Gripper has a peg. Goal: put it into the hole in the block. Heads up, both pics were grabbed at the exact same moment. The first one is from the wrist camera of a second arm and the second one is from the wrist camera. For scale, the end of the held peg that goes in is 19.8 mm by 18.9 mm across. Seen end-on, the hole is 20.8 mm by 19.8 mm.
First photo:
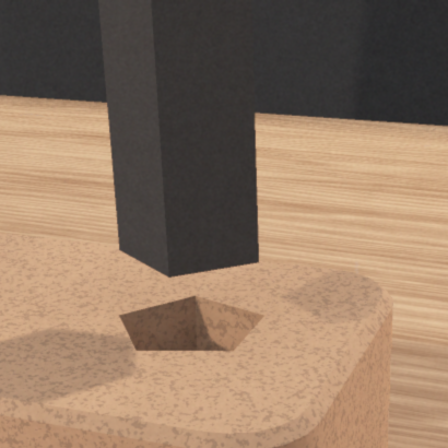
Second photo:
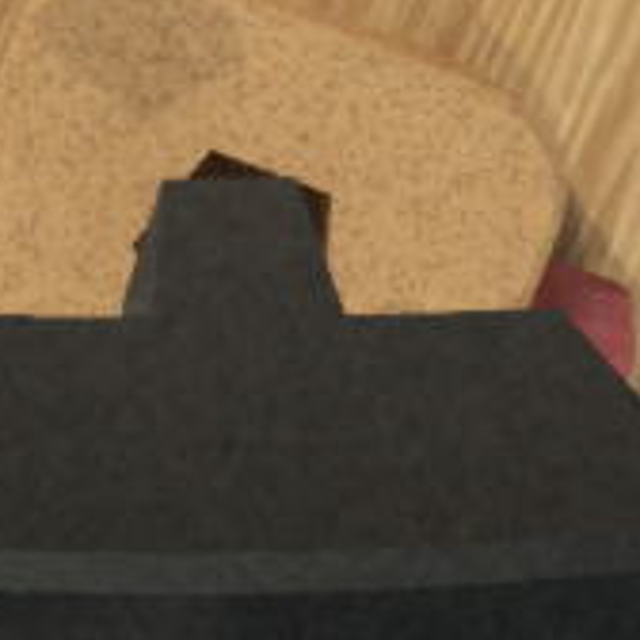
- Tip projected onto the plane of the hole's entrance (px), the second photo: [232, 241]
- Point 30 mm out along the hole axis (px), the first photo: [183, 111]
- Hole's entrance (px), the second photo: [239, 252]
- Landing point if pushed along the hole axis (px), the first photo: [197, 322]

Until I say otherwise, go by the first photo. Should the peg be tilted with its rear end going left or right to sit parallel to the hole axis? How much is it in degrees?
Right, 1°

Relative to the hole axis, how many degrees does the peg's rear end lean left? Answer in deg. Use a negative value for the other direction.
1
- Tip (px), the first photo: [195, 247]
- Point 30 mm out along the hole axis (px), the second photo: [231, 328]

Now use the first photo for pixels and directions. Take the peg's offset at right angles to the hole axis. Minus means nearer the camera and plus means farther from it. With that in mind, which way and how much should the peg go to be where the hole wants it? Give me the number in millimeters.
-1 mm

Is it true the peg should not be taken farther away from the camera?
Yes
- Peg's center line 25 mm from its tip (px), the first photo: [185, 65]

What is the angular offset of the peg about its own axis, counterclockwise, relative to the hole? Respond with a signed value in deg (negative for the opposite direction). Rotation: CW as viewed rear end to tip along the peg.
21

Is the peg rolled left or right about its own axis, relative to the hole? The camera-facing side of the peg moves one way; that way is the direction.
Right
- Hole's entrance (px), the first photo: [189, 324]
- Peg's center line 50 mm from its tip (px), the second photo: [250, 451]

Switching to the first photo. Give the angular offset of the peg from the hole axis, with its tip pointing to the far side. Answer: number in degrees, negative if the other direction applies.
3
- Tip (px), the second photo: [229, 265]

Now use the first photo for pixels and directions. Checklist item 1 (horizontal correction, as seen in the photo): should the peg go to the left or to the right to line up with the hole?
Left

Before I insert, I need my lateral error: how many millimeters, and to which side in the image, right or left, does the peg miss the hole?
1 mm, right
